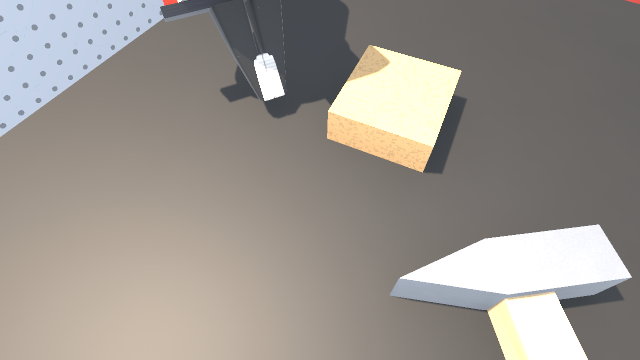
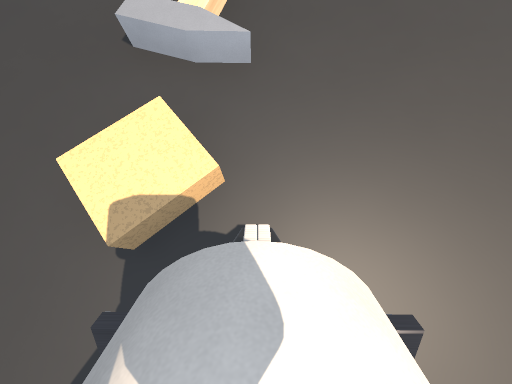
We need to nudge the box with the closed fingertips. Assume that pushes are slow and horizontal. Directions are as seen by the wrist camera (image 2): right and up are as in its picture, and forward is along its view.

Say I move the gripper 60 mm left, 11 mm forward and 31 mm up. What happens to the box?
It slides along with almost no turn.

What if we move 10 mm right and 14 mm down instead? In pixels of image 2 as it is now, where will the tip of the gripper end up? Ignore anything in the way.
(274, 258)
